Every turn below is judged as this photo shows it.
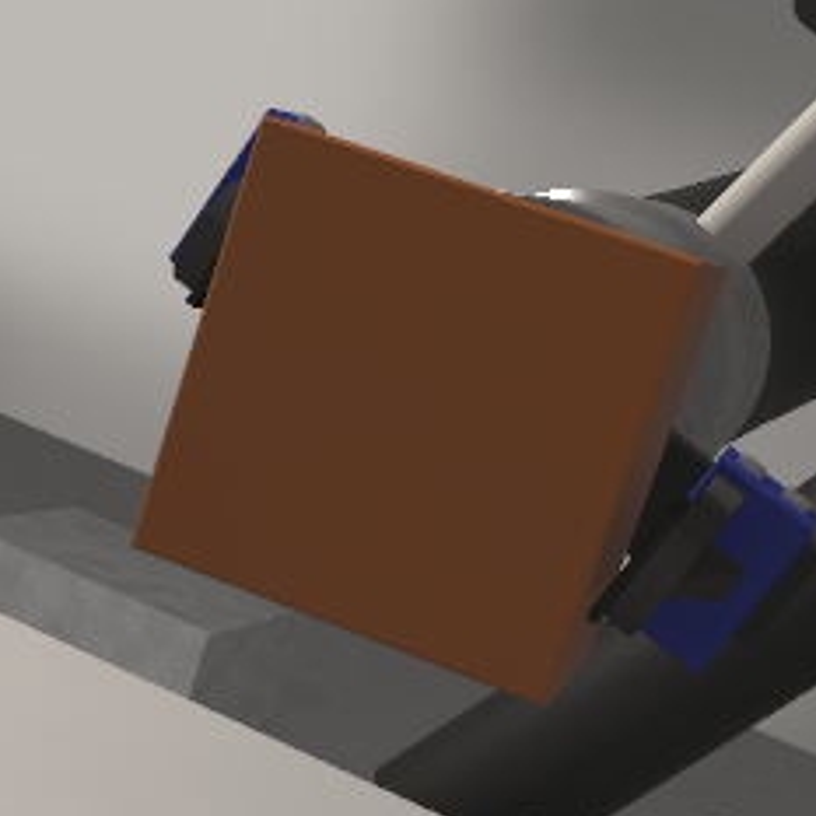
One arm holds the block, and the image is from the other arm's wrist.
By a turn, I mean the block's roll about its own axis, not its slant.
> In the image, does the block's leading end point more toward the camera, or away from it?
Toward

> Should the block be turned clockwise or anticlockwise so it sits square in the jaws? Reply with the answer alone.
Clockwise
